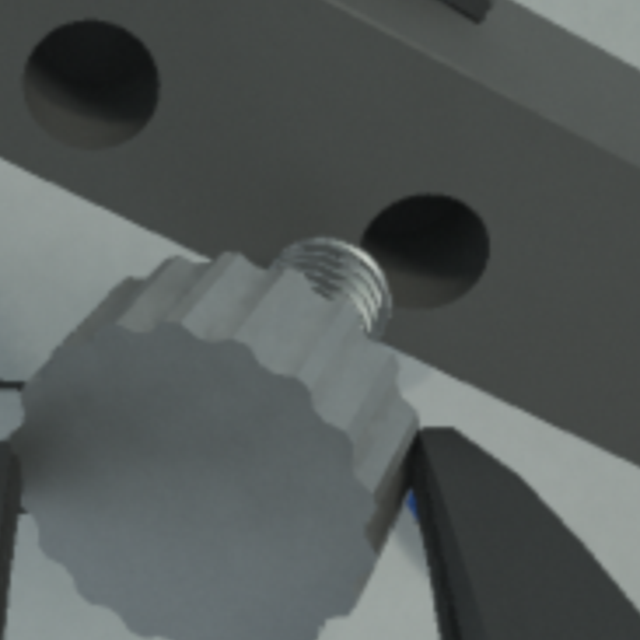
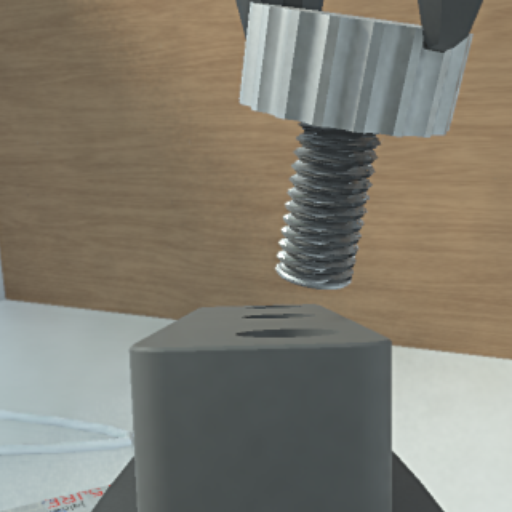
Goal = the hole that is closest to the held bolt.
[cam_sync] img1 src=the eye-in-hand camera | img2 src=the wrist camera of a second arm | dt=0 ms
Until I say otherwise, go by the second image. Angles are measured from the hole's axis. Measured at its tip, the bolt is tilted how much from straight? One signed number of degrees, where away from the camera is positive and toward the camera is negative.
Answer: +20°

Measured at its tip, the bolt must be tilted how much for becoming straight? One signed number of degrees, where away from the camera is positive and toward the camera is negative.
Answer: -20°

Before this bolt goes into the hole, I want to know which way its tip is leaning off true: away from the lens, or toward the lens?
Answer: Away from the lens

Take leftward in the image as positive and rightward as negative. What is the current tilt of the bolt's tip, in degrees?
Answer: 10°

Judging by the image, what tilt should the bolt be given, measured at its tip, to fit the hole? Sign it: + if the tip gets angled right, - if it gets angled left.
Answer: 10°

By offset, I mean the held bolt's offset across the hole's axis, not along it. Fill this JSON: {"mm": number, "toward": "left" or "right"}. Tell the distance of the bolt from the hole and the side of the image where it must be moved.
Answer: {"mm": 7, "toward": "left"}

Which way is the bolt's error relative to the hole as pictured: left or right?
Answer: Right

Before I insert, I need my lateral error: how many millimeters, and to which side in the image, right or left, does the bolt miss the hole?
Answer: 7 mm, right

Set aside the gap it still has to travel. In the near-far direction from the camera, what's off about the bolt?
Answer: It's too near the camera.

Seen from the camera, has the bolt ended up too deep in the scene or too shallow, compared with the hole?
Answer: Too shallow

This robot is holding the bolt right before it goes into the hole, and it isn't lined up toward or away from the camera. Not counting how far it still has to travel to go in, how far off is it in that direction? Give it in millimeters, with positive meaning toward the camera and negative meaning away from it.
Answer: +10 mm
